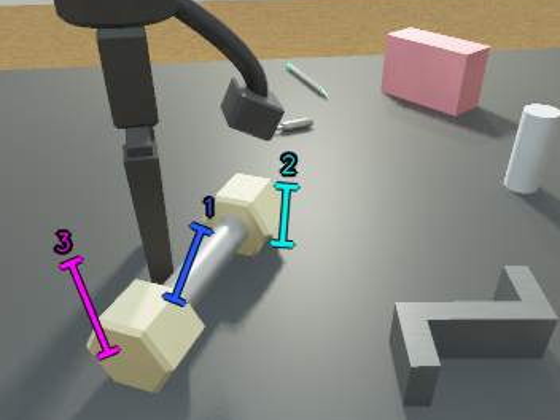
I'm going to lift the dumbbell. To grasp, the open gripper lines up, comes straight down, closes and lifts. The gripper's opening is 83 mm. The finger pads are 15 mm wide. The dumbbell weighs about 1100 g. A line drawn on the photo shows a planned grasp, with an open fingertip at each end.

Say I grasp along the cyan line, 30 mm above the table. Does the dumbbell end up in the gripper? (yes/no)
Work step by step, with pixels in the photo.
Open fingertips: (282, 244) and (286, 186)
Way in: clear.
The fingers overlap it by 11 mm from their tips.
They meet a corner or a slope.
That's too steep for friction to hold.
Answer: no
